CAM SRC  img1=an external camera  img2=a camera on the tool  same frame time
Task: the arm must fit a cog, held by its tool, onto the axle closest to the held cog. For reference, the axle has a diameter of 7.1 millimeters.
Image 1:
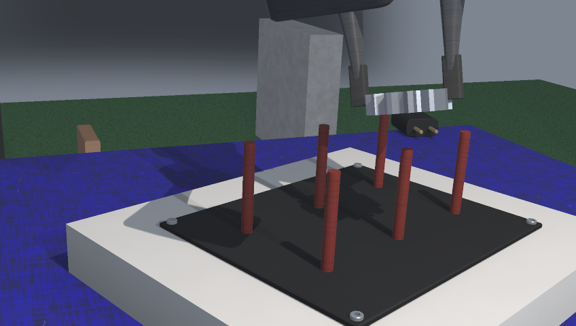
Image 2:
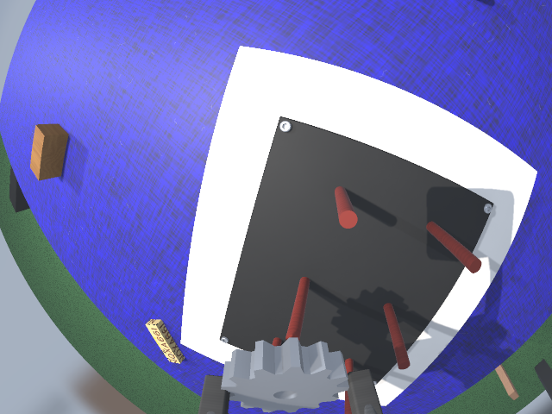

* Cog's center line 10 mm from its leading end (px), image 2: [285, 390]
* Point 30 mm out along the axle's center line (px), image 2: [281, 386]
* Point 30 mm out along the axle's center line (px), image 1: [412, 100]
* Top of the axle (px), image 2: [292, 339]
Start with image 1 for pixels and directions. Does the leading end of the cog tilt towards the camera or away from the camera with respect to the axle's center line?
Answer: Towards
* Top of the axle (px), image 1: [407, 149]
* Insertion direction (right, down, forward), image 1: [-0.05, 0.95, 0.31]
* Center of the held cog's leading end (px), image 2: [284, 370]
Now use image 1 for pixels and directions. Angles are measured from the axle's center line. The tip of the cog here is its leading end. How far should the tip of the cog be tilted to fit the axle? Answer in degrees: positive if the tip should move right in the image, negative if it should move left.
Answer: -10°
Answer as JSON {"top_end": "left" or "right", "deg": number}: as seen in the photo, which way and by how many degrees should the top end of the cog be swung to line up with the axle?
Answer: {"top_end": "right", "deg": 10}
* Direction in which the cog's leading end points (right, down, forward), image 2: [-0.01, -0.39, 0.92]
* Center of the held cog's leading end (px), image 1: [408, 112]
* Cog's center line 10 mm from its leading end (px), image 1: [407, 95]
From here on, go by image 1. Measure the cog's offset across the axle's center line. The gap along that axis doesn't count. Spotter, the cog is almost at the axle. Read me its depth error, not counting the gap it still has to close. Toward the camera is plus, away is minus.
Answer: +3.7 mm
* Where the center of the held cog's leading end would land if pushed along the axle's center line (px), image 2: [293, 334]
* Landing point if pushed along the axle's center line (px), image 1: [404, 150]
